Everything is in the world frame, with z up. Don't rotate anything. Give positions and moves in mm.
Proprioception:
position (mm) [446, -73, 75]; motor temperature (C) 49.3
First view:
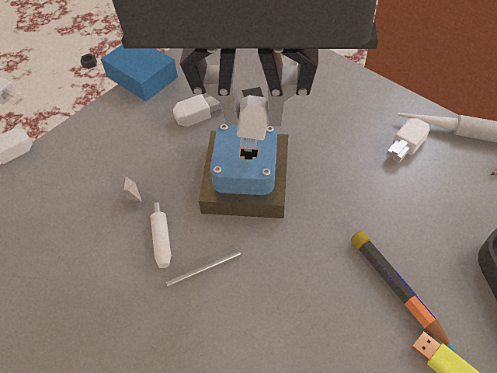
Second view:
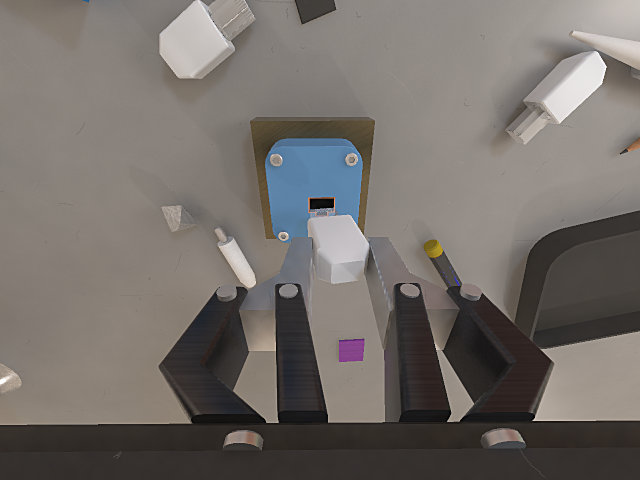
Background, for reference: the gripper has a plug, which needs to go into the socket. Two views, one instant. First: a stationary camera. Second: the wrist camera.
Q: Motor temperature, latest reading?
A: 49.3 C
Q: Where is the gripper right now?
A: [446, -73, 75]
